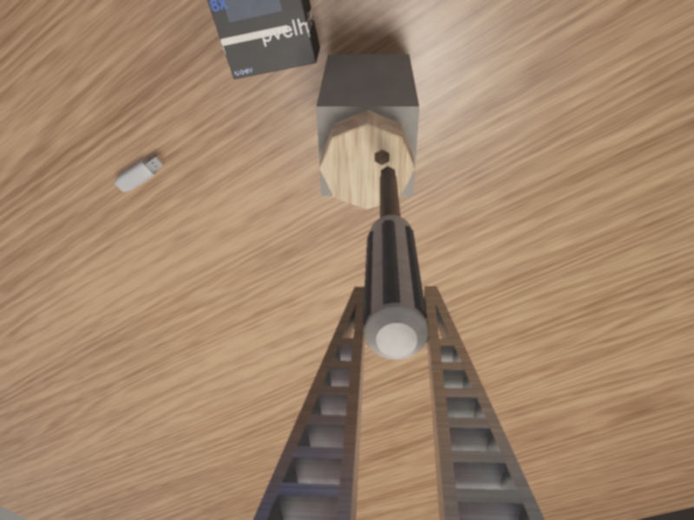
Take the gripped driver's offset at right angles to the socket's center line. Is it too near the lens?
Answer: No
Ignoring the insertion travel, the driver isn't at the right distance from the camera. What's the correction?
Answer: Bring it closer to the camera.
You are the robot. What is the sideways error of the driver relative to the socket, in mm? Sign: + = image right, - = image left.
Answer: +2.6 mm
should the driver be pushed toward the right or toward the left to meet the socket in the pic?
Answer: toward the left
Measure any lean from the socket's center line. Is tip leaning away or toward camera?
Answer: away
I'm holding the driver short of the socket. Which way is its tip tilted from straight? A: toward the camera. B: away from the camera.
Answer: B
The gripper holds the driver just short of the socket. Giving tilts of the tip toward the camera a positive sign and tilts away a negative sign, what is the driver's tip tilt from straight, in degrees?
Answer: -12°
